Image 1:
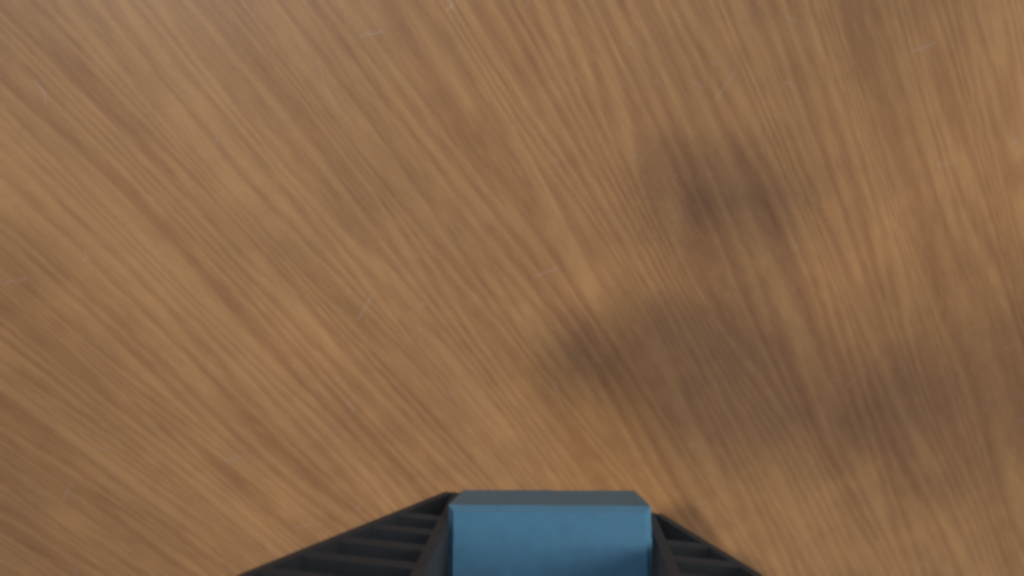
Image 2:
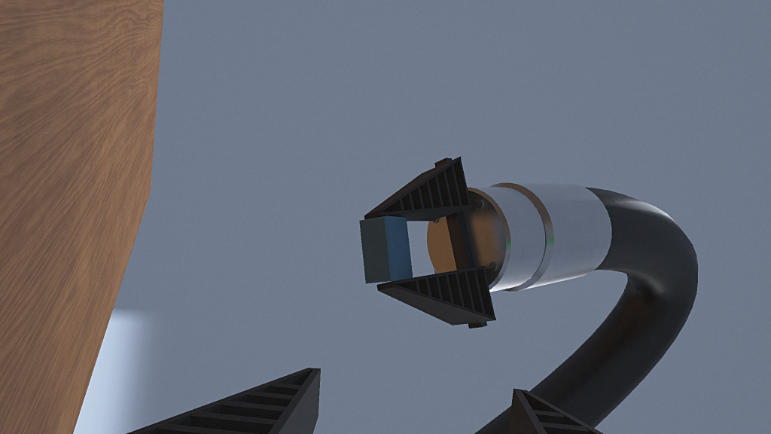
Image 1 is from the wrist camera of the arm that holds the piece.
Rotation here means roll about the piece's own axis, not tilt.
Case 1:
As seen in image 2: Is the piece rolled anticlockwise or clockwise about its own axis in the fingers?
clockwise
